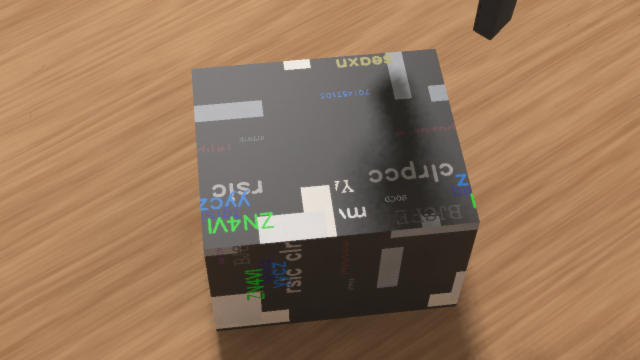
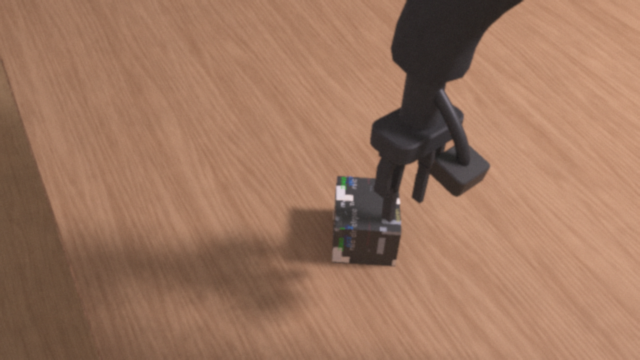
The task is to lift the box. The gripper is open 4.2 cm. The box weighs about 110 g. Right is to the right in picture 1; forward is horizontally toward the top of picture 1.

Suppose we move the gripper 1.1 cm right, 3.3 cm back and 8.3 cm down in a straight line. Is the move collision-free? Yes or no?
No
